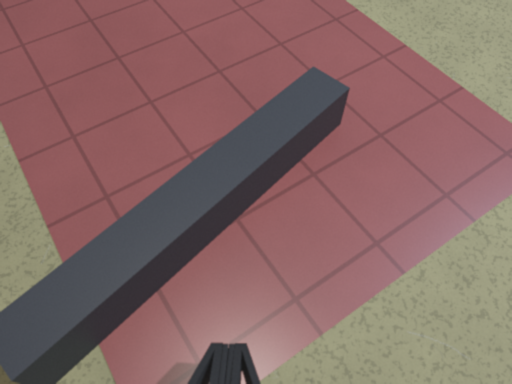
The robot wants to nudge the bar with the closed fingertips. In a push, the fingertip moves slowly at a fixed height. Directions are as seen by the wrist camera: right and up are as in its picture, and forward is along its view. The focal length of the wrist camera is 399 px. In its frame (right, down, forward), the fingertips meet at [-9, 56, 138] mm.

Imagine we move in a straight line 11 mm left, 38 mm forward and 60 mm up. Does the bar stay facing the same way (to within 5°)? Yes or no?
Yes
